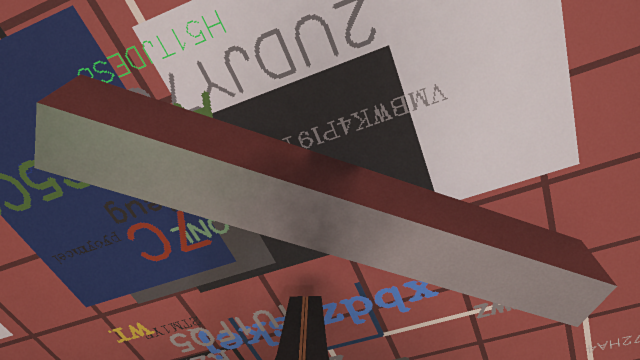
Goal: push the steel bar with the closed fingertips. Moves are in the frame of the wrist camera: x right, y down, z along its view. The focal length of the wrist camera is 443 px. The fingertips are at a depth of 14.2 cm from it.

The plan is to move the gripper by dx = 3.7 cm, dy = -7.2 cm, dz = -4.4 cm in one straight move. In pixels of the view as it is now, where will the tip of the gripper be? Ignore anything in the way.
[467, 42]

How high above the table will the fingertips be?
1.5 cm

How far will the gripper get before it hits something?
About 2.1 cm
